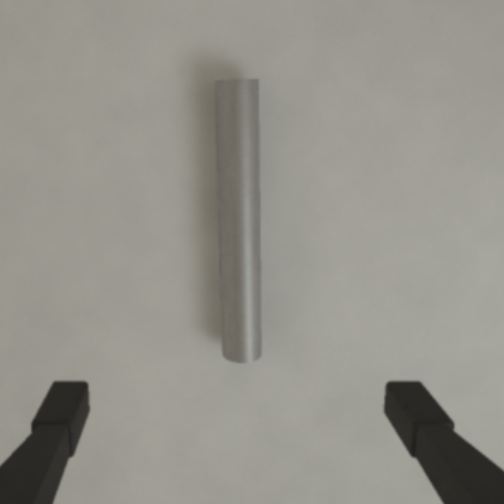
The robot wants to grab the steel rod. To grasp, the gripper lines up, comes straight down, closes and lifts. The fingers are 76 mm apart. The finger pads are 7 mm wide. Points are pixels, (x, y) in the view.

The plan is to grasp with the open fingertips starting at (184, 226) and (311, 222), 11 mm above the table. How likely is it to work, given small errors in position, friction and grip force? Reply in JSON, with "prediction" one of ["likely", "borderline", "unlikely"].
{"prediction": "borderline"}
